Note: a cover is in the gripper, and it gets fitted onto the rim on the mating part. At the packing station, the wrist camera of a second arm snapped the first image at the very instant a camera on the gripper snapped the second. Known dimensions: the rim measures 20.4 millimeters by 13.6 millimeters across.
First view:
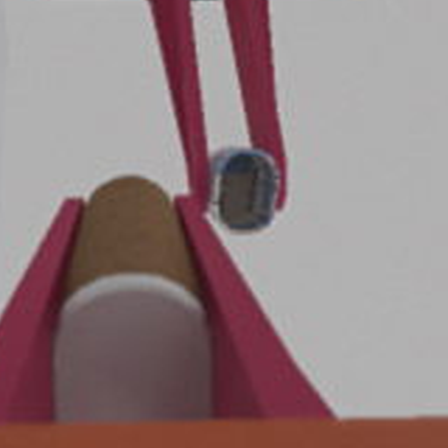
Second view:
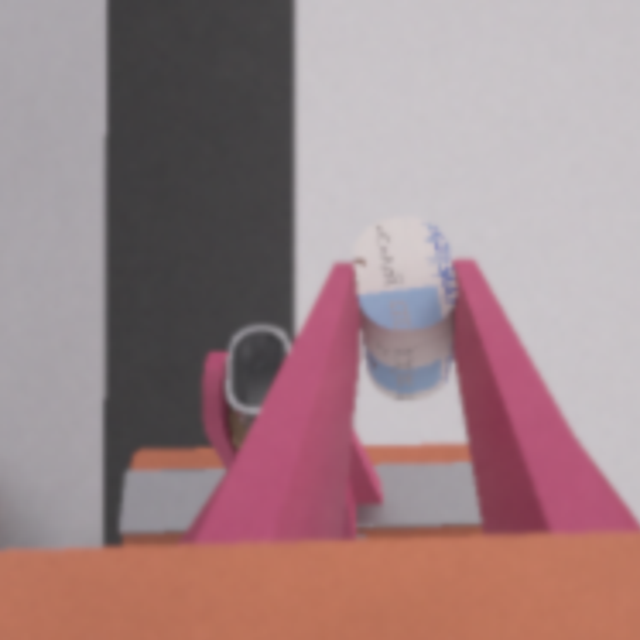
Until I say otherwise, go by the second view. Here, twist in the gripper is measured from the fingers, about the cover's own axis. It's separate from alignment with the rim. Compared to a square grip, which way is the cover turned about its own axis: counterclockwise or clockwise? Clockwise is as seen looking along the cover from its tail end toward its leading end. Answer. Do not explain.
counterclockwise
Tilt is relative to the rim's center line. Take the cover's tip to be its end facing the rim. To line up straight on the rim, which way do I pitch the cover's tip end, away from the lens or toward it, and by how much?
Away from the lens, 7°
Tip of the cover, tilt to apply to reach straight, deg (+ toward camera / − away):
-7°
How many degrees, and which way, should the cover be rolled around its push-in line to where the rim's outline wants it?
6° clockwise.
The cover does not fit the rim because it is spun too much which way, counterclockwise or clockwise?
counterclockwise
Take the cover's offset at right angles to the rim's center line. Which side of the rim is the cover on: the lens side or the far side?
the lens side
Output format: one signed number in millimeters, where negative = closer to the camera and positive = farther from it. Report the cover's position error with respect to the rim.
-7.6
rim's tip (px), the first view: (129, 213)
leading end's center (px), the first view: (246, 192)
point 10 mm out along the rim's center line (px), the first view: (129, 204)
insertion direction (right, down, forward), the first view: [0.00, 0.24, -0.97]
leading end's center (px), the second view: (406, 347)
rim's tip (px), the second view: (258, 368)
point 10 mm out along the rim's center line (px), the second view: (252, 351)
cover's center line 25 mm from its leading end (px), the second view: (404, 280)
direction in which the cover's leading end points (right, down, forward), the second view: [0.01, 0.56, 0.83]
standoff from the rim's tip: 14.7 mm
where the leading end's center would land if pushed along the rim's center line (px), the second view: (406, 372)
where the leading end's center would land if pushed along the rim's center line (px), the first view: (255, 204)
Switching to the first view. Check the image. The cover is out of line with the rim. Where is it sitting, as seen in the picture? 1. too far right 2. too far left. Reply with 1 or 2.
1
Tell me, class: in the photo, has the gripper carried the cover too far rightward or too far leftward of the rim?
It has carried it too far rightward.
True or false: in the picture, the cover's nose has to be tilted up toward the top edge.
False
